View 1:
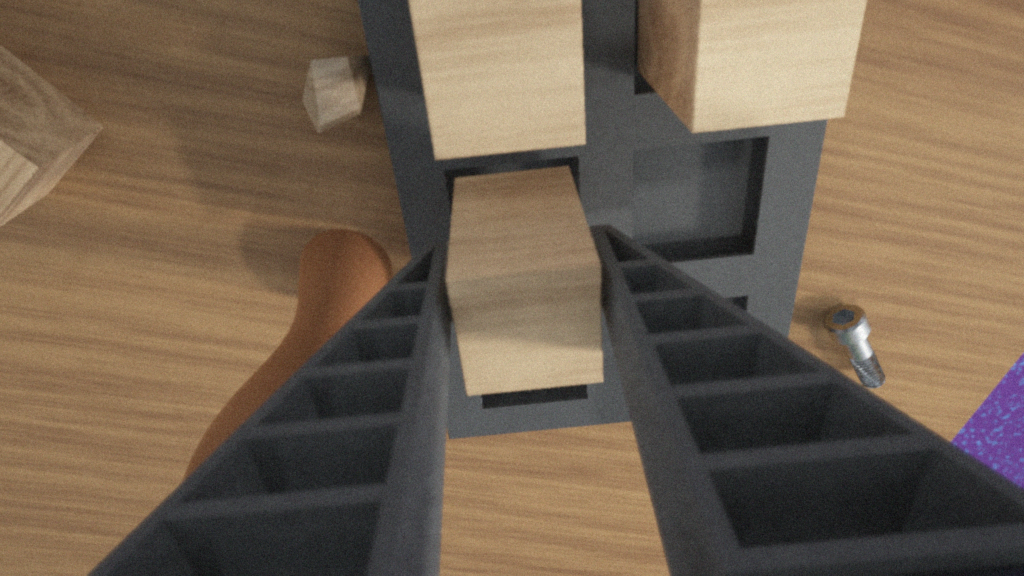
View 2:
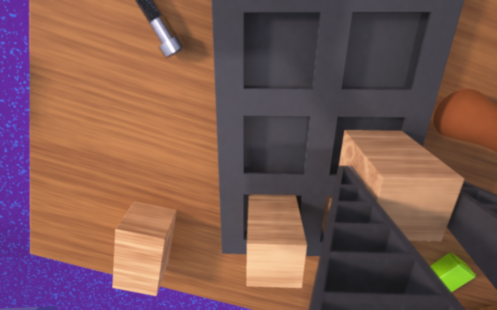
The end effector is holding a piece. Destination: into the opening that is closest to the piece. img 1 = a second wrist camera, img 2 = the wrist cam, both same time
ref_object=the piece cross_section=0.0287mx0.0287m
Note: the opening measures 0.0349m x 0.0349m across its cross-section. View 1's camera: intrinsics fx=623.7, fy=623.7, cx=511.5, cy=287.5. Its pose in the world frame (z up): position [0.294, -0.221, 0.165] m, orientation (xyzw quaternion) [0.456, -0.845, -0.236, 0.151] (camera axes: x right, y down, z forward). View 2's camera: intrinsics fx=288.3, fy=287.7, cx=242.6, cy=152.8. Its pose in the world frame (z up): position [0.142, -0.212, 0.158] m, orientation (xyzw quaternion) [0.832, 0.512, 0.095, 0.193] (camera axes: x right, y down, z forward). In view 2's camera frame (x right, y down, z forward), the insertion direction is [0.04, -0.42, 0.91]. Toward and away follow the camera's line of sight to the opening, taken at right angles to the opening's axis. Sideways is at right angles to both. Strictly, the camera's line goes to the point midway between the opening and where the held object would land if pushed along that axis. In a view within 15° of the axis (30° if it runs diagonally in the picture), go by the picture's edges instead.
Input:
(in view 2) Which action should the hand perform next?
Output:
It's lined up and straight, so guide it straight in.

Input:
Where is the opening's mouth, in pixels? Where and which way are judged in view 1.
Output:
(517, 223)

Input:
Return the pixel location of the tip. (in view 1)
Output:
(516, 222)

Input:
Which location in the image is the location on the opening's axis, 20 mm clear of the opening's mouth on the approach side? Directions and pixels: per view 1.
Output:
(520, 260)

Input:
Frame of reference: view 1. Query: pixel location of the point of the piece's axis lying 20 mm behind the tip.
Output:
(521, 260)

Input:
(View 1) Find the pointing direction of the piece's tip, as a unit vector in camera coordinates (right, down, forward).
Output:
[-0.04, -0.54, 0.84]

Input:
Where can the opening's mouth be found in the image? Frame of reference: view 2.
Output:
(365, 147)

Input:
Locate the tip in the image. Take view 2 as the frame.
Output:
(367, 155)

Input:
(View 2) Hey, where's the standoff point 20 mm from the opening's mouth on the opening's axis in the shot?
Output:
(380, 164)

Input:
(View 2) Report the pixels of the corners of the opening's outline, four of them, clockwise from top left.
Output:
(337, 116), (405, 117), (391, 176), (329, 175)

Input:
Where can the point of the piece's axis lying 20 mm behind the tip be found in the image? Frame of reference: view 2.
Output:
(382, 173)

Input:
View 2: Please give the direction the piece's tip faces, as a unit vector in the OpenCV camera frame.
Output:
[0.04, -0.42, 0.91]

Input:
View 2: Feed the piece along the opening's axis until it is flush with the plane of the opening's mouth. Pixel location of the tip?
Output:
(364, 152)

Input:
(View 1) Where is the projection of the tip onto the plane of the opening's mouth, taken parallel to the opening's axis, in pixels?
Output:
(516, 215)

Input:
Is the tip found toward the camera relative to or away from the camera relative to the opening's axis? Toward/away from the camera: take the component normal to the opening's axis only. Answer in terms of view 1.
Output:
Toward
